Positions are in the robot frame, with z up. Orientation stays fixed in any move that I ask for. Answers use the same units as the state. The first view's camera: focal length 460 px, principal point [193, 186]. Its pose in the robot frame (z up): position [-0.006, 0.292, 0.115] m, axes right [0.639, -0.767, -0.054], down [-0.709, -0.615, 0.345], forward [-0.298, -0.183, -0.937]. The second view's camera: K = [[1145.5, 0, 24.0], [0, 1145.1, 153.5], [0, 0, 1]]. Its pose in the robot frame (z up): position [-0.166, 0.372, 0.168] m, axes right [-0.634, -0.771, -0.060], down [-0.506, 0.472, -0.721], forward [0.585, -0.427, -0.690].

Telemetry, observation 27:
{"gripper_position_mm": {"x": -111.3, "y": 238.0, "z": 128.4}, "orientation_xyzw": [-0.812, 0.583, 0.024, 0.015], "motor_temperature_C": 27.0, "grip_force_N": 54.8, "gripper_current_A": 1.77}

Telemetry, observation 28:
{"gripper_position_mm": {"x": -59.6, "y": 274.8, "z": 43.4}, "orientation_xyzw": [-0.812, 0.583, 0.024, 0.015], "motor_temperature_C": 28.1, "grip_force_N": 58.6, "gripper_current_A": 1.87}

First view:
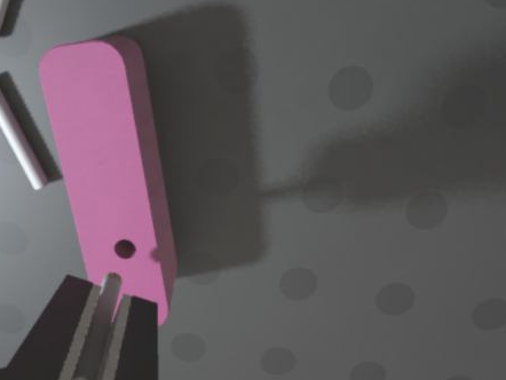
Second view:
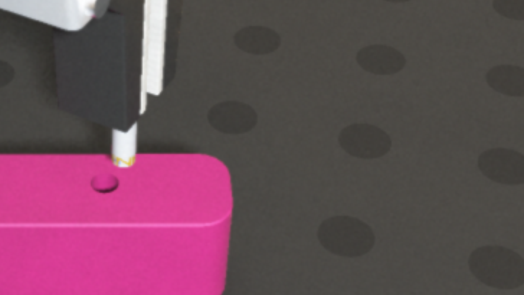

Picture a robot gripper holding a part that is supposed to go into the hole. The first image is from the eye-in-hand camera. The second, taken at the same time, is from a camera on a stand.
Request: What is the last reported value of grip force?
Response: 58.6 N
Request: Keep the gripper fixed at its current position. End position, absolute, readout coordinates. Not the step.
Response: {"x": -59.6, "y": 274.8, "z": 43.4}
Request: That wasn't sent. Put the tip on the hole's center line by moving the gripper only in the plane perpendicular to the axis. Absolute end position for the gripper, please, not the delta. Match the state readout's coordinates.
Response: {"x": -56.0, "y": 276.0, "z": 43.4}
